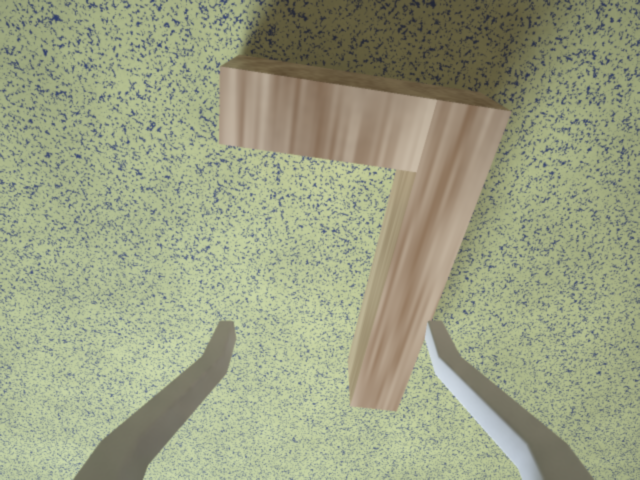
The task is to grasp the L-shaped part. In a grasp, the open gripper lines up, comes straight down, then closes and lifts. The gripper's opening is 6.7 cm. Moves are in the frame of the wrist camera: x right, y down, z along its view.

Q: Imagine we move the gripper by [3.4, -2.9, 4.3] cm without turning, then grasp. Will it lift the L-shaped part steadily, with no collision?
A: Yes.
